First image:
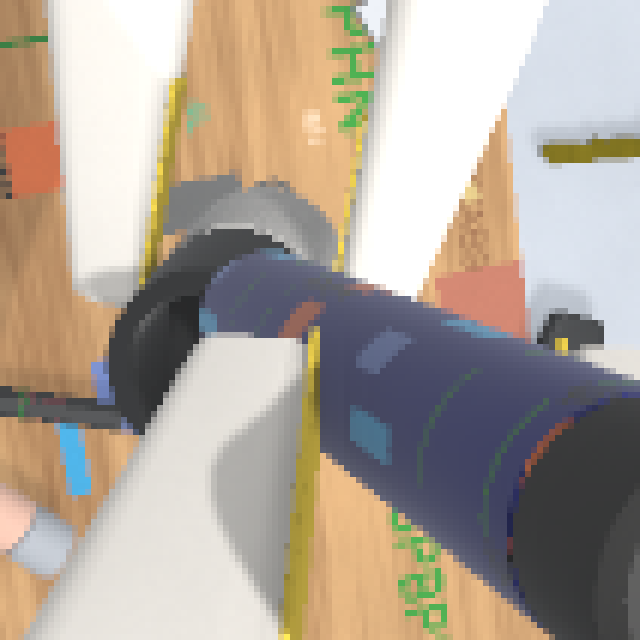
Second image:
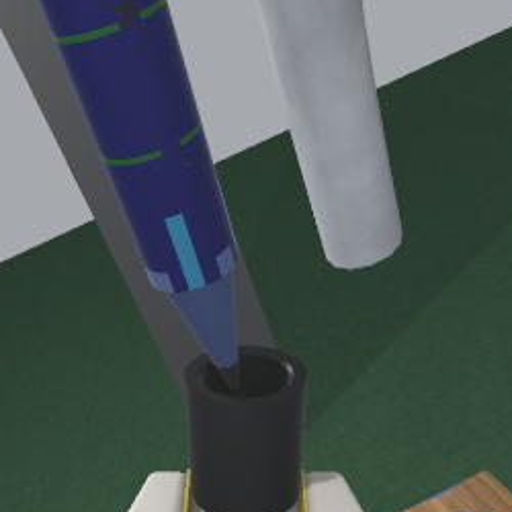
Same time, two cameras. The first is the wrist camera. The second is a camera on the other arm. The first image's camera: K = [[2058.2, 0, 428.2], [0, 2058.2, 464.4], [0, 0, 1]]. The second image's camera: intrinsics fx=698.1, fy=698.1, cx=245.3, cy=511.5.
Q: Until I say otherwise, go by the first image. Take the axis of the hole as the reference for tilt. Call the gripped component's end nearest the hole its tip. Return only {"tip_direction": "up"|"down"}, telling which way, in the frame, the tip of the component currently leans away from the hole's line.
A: {"tip_direction": "down"}

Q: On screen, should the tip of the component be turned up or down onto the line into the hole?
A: up

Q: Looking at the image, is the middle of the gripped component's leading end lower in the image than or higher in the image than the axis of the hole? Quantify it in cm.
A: Higher, 0.8 cm

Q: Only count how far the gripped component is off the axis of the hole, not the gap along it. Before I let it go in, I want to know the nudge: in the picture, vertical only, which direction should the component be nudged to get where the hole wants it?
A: Down

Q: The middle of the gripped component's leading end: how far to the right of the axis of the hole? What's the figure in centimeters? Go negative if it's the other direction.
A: 0.3

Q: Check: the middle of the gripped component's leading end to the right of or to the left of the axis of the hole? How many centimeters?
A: Right, 0.3 cm

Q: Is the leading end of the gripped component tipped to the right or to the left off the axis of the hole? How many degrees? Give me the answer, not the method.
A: Left, 16°

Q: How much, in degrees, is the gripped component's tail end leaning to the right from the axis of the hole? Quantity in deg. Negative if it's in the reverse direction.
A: 16
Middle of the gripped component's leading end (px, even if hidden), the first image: (232, 299)
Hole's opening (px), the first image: (206, 367)
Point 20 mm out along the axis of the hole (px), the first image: (179, 414)
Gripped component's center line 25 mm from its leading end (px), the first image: (273, 322)
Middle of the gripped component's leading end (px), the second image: (235, 387)
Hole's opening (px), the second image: (245, 373)
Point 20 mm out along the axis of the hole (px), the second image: (245, 259)
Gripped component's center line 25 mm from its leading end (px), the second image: (188, 249)
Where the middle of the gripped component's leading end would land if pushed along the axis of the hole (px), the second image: (235, 397)
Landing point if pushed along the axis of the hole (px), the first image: (234, 295)

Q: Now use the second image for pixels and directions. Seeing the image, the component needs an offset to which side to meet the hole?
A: The right

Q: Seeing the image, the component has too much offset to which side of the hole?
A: The left
